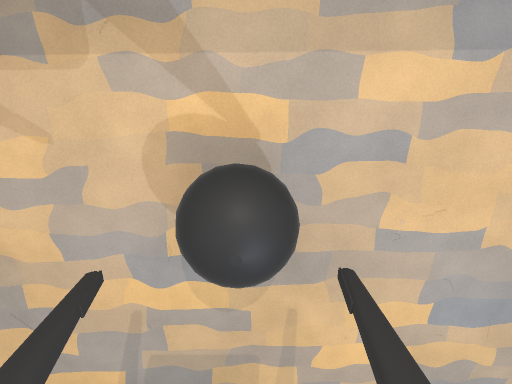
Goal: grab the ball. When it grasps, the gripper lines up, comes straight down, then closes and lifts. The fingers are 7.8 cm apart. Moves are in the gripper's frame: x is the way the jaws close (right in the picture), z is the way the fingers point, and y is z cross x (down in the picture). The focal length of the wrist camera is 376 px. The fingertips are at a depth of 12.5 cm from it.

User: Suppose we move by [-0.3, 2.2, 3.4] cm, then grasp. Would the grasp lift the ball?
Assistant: No.

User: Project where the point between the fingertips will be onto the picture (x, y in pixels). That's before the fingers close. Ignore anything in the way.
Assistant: [220, 267]

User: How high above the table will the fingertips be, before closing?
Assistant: 2.6 cm
